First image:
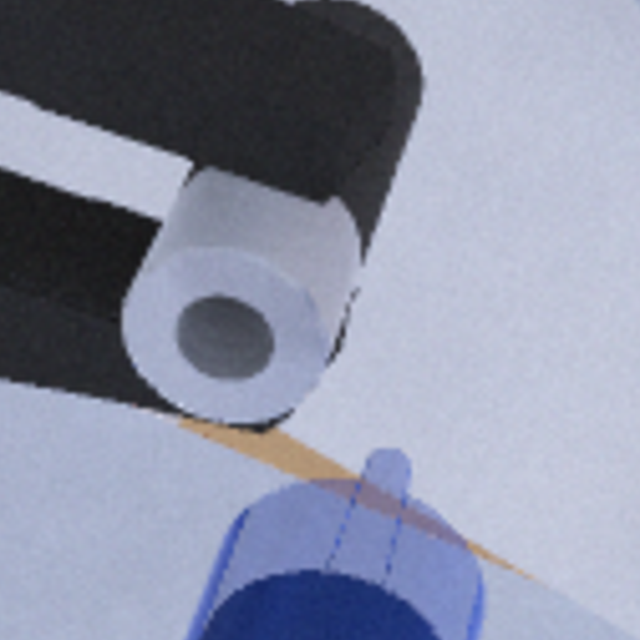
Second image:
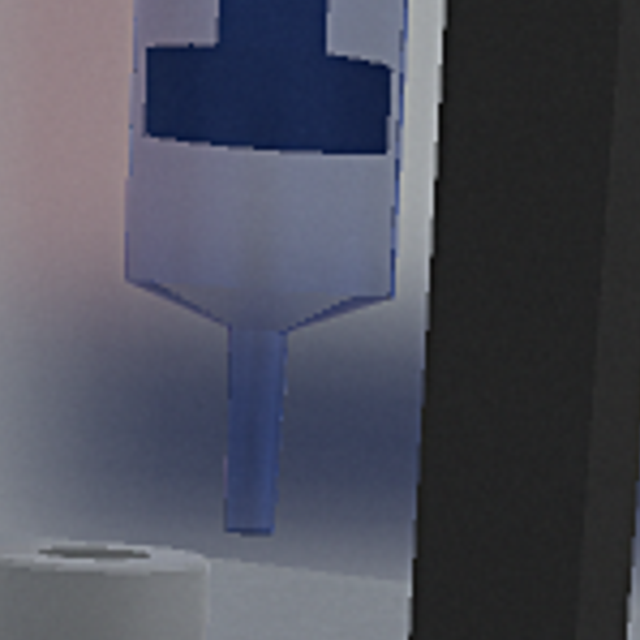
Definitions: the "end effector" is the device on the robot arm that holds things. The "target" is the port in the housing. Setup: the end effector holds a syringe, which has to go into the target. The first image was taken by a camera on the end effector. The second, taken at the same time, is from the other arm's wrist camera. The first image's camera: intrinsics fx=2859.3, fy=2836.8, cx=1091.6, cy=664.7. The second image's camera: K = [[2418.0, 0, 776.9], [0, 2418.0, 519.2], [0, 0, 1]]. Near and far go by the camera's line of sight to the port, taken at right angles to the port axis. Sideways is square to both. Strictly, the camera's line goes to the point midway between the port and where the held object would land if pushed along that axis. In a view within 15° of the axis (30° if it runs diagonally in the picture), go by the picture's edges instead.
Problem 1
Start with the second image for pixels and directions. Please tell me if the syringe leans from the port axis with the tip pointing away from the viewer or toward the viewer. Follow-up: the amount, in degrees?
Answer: 0°

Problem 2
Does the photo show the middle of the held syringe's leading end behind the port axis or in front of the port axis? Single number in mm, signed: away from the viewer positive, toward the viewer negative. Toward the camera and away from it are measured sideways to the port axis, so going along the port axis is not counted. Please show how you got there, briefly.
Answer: The second image: tip at (249, 531), port at (94, 553)
The first image: tip at (389, 466), port at (224, 338)
Let g be the gap along the axis, d the offset away from the second image's camera, and s the offset to the right in the second image
s ≈ 10.6 mm
In the second image it looks 2.0 mm out along the axis: 0.99 g + 0.1 d = 2.0
In the first image it looks 15.0 mm across the axis (right is positive): 0.9 d + 0.44 s = 15.0
Solving: g = 0.9 mm, d = 11.5 mm
Answer: +11.5
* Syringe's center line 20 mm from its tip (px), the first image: (346, 607)
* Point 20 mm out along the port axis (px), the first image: (166, 473)
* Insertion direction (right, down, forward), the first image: [-0.05, -0.57, 0.82]
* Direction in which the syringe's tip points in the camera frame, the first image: [-0.05, -0.57, 0.82]
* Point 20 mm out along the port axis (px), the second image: (106, 259)
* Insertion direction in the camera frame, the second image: [-0.06, 1.00, 0.08]
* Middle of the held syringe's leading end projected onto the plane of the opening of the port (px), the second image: (249, 542)
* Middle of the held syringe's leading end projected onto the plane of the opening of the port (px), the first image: (391, 461)

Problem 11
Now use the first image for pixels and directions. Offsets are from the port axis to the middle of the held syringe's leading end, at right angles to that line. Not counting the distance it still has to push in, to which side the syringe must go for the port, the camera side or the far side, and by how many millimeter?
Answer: To the camera side, 5.4 mm.
